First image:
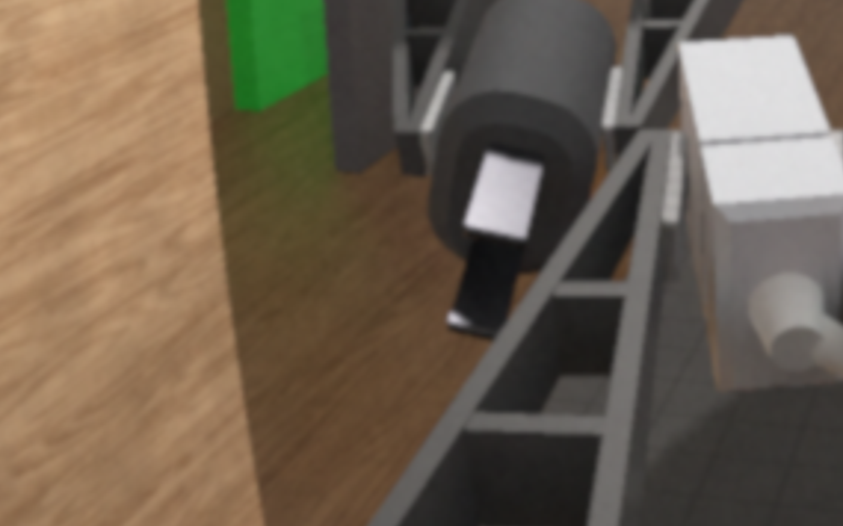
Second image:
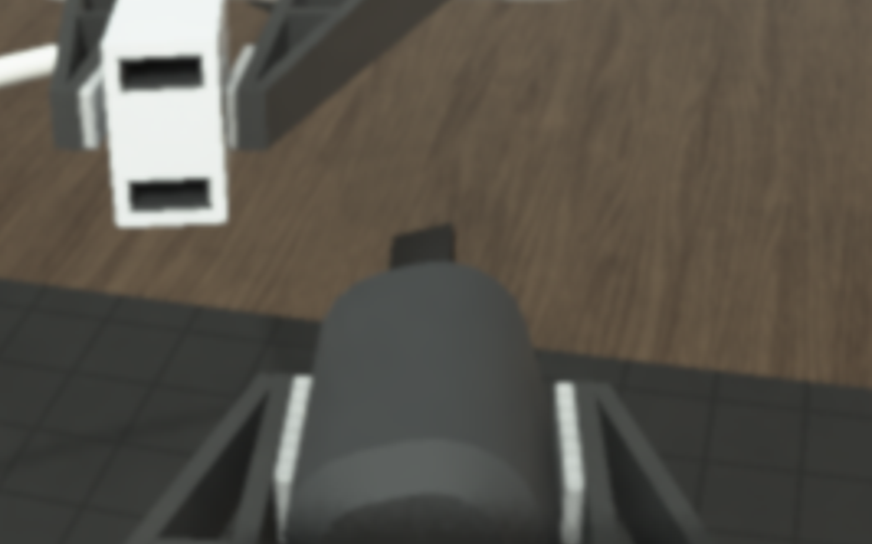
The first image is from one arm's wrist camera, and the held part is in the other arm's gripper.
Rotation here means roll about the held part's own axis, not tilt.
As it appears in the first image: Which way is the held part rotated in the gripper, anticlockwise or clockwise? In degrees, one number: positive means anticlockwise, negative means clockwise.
-16
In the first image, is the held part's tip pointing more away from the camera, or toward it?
toward
